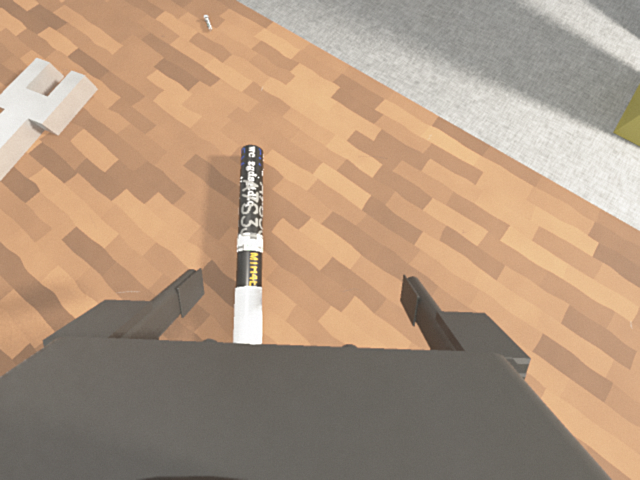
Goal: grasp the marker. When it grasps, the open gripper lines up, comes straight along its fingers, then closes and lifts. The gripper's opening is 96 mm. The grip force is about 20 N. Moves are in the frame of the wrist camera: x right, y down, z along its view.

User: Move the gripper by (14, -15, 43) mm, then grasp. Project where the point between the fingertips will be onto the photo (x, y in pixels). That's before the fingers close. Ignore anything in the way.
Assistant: (328, 250)

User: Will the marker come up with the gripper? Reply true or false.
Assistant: false

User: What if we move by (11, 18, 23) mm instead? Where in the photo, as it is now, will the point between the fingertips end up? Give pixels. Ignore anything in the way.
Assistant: (323, 308)

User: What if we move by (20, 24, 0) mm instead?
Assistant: (343, 333)

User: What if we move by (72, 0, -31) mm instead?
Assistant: (491, 298)

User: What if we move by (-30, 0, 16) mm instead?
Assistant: (249, 279)

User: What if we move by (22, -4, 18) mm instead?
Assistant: (343, 271)

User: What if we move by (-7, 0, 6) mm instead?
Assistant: (289, 282)

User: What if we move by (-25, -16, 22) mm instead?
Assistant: (260, 249)
